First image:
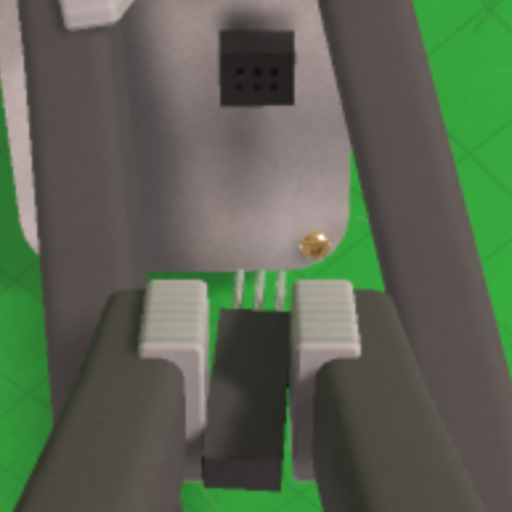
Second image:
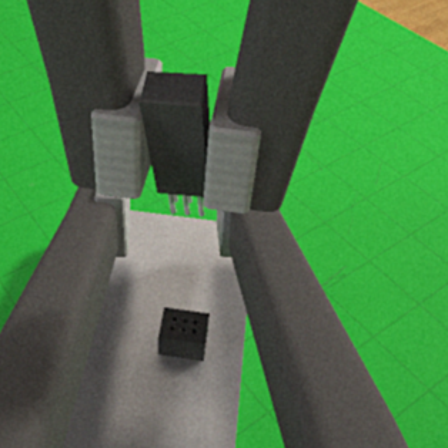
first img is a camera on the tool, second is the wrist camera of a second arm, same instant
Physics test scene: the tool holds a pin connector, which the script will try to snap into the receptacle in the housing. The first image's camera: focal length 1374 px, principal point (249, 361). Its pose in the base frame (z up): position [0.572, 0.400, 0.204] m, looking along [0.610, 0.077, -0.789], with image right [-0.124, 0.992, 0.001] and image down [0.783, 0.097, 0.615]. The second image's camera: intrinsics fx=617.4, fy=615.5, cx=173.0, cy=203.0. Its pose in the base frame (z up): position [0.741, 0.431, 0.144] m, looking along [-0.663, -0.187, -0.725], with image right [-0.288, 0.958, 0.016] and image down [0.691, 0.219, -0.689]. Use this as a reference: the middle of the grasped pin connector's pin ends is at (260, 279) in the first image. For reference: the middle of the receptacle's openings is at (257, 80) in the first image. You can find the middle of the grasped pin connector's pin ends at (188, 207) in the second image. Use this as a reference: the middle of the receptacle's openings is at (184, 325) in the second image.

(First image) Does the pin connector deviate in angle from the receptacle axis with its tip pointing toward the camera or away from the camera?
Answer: Toward

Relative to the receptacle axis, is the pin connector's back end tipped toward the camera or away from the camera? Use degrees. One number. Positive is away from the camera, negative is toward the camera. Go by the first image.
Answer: +10.5

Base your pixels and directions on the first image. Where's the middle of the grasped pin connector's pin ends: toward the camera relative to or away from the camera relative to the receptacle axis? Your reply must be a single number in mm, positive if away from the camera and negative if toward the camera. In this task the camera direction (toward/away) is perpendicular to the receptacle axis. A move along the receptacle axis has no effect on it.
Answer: +5

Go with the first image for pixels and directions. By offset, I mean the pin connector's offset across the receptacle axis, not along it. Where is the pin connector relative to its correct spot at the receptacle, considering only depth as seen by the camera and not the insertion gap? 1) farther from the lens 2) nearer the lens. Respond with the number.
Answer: 1

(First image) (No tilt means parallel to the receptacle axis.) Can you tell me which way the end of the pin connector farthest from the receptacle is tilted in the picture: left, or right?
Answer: Left

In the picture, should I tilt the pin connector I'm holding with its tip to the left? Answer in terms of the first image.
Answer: Yes

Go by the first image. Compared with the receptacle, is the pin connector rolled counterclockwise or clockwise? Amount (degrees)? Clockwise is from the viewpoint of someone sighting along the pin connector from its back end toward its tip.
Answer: Clockwise, 0.8 degrees

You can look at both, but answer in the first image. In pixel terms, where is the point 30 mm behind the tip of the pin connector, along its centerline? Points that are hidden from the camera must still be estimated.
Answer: (241, 472)

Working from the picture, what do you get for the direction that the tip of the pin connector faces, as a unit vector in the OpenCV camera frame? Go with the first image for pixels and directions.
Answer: [0.07, -0.75, 0.66]

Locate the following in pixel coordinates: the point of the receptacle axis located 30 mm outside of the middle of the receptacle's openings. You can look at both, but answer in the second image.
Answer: (188, 244)

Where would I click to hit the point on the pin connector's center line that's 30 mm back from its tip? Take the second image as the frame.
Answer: (173, 88)

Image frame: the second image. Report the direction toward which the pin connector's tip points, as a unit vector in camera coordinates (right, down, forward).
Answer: [0.09, 0.56, 0.83]

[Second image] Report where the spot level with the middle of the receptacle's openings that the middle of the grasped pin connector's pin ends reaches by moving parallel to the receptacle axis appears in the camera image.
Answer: (182, 341)

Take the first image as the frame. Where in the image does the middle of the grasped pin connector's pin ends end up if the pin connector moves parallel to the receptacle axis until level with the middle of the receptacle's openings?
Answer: (258, 107)
